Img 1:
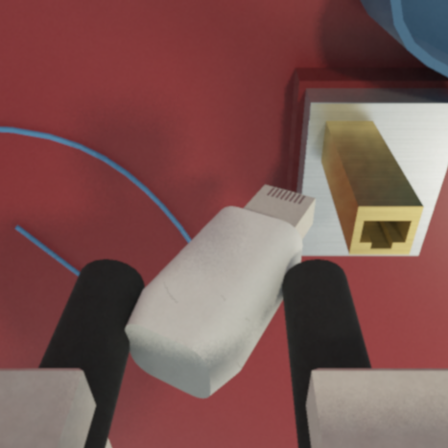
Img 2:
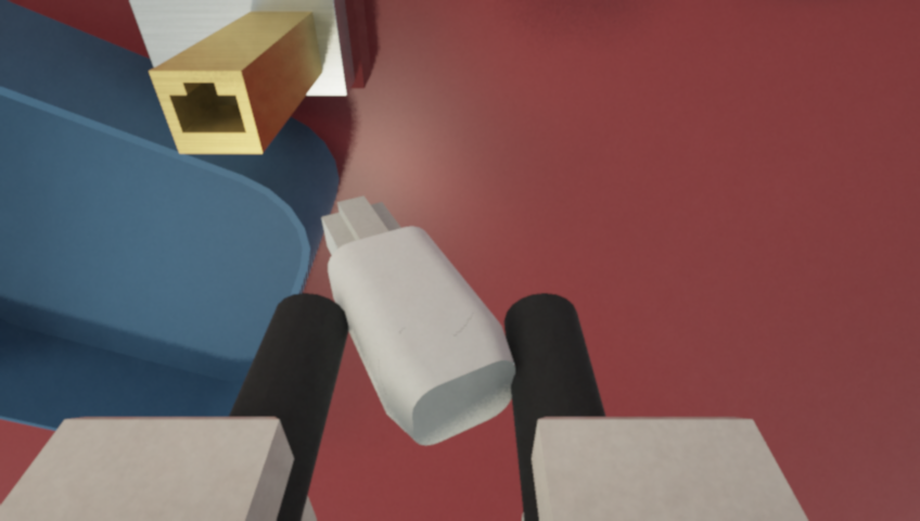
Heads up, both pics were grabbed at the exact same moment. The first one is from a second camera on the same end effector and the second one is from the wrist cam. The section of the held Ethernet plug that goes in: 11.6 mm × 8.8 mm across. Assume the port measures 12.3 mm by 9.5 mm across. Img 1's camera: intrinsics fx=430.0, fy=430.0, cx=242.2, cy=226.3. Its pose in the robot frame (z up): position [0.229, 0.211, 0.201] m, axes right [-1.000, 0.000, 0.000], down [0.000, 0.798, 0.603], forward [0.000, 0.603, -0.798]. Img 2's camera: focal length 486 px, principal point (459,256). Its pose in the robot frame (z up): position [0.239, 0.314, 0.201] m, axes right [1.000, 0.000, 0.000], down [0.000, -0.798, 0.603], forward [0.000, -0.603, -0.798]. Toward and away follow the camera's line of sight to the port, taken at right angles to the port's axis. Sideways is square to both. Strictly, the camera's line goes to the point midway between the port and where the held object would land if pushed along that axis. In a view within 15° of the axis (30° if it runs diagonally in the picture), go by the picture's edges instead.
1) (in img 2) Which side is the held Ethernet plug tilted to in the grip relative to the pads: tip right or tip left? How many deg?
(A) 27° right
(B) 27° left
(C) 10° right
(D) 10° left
B
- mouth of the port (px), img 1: (385,231)
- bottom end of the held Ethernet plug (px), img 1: (289,203)
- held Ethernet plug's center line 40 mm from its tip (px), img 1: (188,334)
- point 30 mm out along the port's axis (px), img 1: (423,320)
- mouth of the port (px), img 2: (208,114)
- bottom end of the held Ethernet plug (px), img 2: (354,223)
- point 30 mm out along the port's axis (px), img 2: (119,193)
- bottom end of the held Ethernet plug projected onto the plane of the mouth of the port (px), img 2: (364,192)
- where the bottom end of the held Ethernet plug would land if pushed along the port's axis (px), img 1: (284,176)
